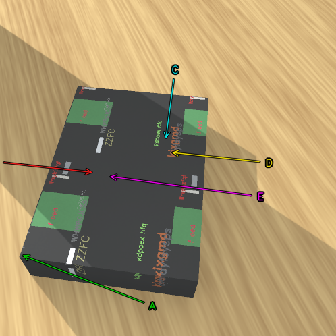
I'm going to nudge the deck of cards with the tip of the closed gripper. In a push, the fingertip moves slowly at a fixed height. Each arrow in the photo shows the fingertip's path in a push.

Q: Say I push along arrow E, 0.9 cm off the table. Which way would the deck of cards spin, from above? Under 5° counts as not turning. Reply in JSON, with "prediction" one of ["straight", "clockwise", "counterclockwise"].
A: {"prediction": "straight"}

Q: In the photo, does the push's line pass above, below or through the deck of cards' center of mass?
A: Through it

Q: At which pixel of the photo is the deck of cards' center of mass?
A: [128, 178]

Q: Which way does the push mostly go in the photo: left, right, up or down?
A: left

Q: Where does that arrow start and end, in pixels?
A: From [251, 195] to [110, 176]
